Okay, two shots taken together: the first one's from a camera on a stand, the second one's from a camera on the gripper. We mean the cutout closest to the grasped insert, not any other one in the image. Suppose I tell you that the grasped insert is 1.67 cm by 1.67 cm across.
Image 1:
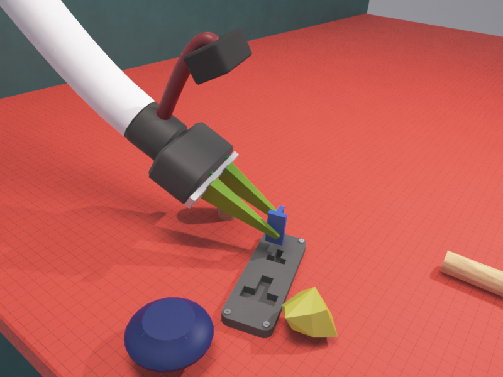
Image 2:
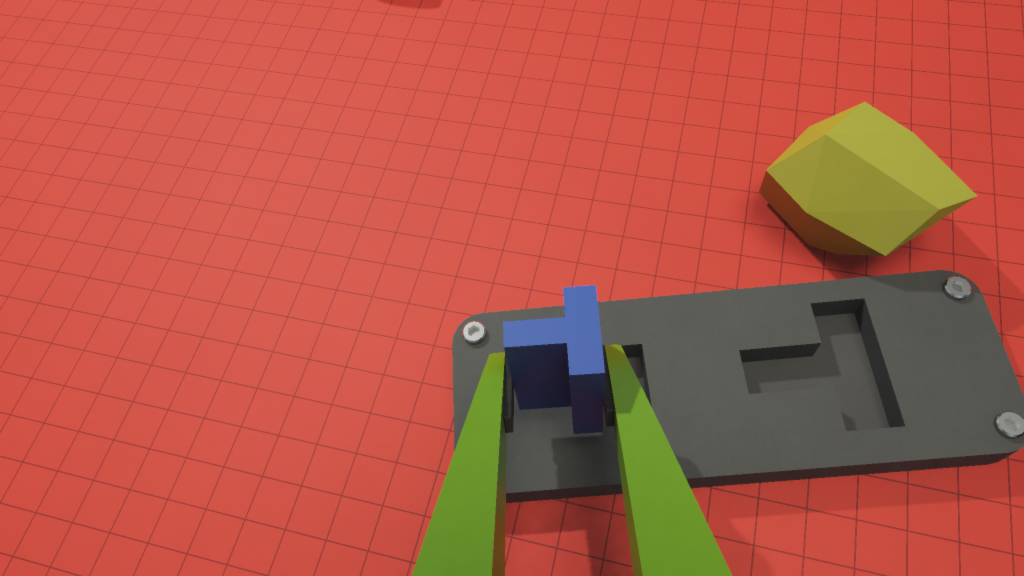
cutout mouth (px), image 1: (277, 255)
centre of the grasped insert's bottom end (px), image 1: (276, 238)
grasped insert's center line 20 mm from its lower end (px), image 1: (278, 221)
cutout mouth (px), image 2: (607, 383)
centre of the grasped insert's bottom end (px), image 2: (558, 396)
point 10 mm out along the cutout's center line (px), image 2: (608, 366)
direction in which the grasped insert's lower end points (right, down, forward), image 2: [0.09, 0.47, 0.88]
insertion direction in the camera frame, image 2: [0.09, 0.47, 0.88]
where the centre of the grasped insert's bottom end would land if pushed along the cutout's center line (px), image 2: (560, 413)
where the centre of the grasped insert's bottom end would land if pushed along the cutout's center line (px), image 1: (275, 247)
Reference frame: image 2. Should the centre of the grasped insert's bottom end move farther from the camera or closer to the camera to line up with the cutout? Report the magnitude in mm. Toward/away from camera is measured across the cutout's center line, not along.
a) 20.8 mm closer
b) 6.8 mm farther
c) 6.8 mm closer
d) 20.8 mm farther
b
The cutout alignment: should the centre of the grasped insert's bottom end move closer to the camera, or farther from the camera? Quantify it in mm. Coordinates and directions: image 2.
6.8 mm farther
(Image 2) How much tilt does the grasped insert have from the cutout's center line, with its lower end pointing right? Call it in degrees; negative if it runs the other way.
0.0
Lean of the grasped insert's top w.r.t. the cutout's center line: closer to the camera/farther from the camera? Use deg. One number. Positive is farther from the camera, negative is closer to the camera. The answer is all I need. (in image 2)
0.0
